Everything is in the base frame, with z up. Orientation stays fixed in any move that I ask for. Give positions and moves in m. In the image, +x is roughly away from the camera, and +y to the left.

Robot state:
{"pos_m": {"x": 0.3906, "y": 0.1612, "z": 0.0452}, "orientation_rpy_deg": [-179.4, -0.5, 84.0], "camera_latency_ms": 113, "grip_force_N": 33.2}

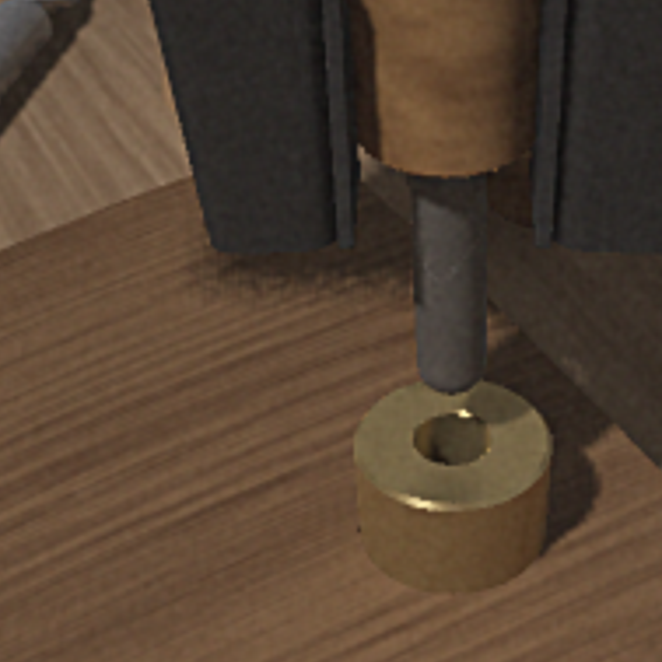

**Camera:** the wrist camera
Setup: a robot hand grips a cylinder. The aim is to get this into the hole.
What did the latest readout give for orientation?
[-179.4, -0.5, 84.0]
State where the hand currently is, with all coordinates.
{"x": 0.3906, "y": 0.1612, "z": 0.0452}
